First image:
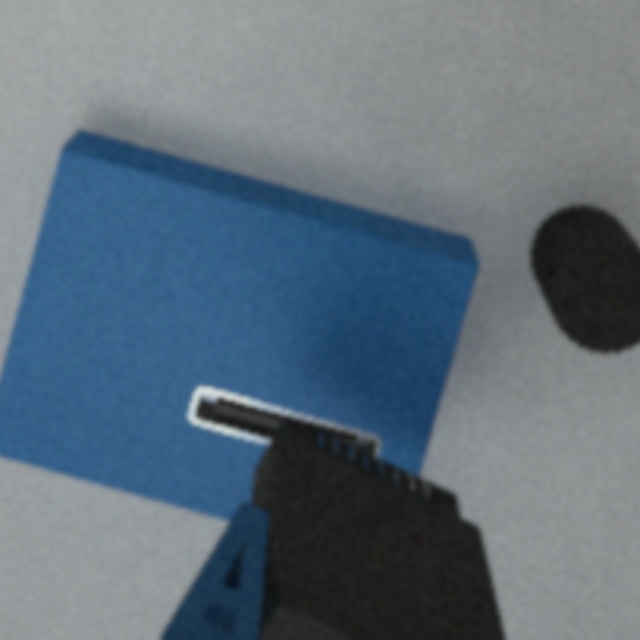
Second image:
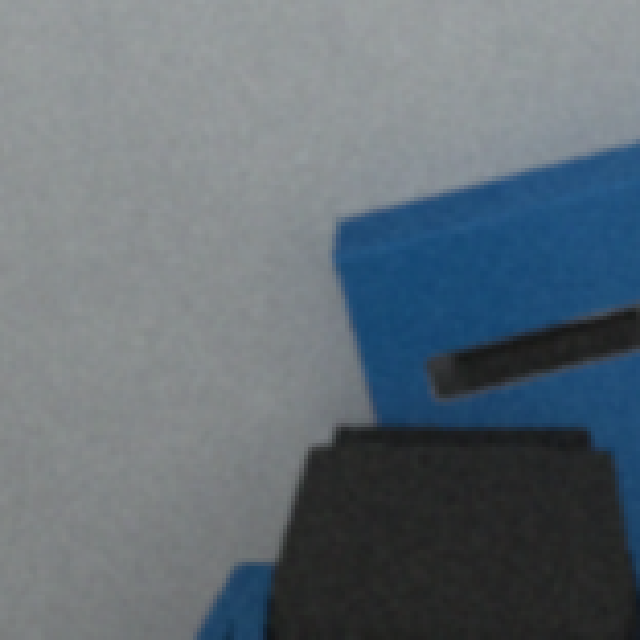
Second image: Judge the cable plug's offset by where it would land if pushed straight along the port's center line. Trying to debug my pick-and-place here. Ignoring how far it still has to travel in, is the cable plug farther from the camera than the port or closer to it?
Farther

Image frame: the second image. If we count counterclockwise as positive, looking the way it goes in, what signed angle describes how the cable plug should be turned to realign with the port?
12.3°

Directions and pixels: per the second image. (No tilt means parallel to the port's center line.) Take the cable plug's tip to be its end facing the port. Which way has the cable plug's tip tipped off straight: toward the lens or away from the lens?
Away from the lens, by 4.3°.

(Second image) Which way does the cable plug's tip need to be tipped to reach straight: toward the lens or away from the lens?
Toward the lens, by 4.3°.

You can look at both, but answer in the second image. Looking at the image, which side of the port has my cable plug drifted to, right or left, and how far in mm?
Left, 13.1 mm

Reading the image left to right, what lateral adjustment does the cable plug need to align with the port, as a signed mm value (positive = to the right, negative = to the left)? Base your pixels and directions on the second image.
+13.1 mm

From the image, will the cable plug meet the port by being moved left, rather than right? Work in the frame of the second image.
No

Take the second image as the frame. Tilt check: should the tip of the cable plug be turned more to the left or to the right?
left

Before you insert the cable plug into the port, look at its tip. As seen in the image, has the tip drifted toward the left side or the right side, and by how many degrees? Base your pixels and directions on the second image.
The right side, 4.3 degrees
